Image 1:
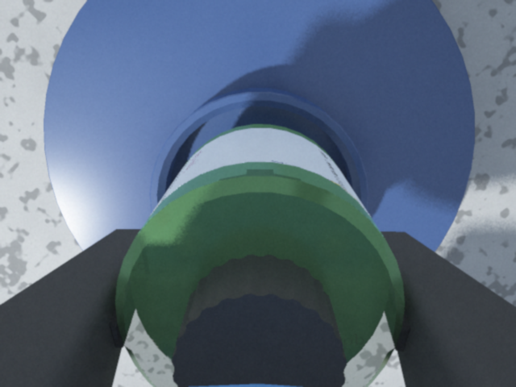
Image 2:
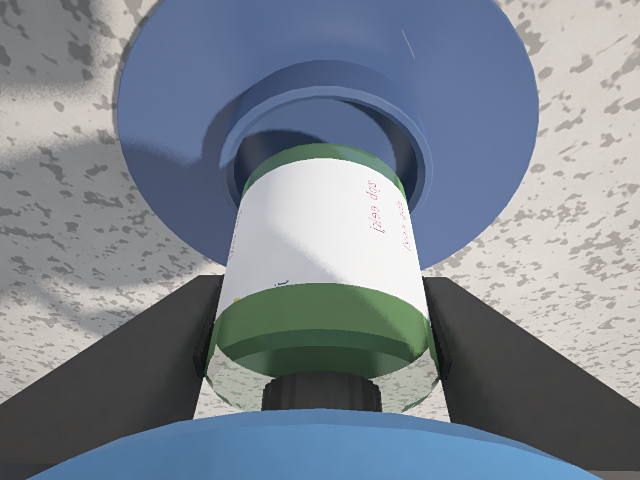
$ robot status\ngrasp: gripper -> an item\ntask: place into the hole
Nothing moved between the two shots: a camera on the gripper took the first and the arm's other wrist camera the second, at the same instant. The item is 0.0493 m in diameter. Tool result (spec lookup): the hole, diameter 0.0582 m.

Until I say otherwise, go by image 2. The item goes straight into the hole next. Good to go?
Yes. It's lined up and straight, so guide it straight in.
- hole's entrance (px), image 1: (258, 203)
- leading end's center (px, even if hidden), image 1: (260, 208)
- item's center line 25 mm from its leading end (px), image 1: (260, 244)
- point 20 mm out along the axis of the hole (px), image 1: (258, 228)
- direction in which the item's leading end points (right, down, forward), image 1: [0.01, -0.30, 0.95]
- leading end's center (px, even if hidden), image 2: (323, 207)
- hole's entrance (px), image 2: (325, 187)
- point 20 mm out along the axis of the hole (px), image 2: (325, 234)
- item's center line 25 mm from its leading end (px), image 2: (322, 273)
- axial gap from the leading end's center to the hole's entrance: 7.8 mm
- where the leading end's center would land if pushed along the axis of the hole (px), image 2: (323, 190)
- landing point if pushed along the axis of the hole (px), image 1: (260, 200)
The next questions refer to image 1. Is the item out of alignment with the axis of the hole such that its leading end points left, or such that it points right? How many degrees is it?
0°
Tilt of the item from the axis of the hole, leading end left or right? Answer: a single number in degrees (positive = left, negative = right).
0
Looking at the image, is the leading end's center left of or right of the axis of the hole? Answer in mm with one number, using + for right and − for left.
0.5
